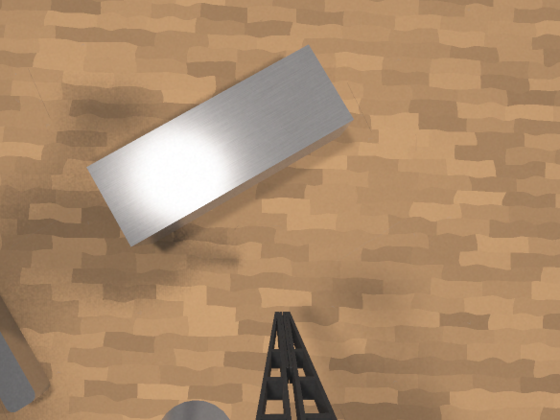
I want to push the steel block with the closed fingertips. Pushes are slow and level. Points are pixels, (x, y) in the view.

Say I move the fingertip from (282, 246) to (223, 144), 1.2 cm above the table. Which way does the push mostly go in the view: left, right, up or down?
up

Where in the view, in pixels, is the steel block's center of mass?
(225, 150)

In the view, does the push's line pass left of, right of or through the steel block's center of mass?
Through it

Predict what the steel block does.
It slides along with almost no turn.
